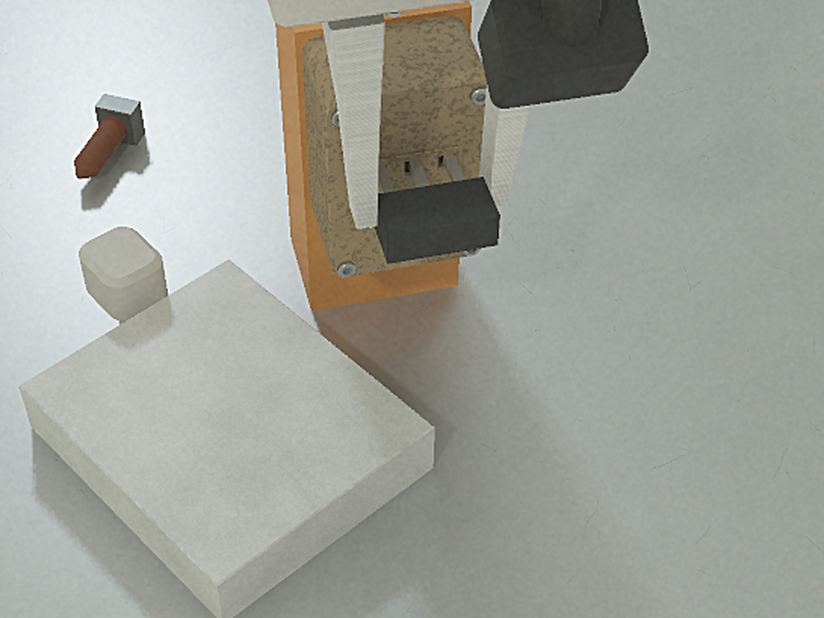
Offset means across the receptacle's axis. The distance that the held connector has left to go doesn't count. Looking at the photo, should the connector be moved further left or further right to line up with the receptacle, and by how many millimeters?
Further left, 1.1 mm
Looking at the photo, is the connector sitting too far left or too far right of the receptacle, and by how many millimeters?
Too far right, 1.1 mm
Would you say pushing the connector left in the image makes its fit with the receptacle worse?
No
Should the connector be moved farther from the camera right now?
Yes
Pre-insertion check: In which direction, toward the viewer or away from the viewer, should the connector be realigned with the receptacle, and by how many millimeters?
Away from the viewer, 1.5 mm
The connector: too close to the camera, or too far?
Too close
